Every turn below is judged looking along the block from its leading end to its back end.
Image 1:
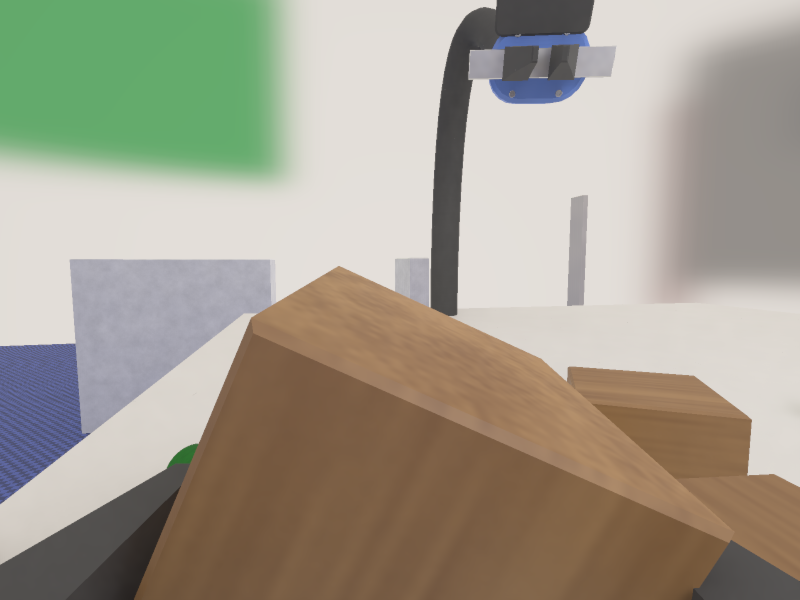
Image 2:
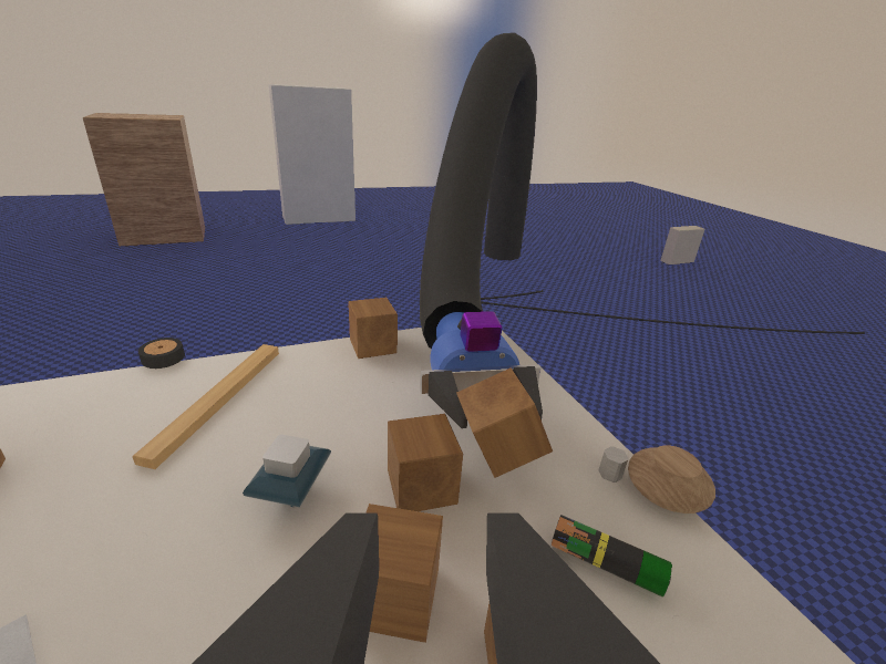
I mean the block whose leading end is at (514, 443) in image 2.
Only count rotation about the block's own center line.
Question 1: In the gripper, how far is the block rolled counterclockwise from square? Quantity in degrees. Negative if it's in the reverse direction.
25
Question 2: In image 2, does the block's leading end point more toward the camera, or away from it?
Toward
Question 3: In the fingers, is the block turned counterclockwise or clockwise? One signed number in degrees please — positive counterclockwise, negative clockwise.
25
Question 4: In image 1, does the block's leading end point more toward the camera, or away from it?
Away
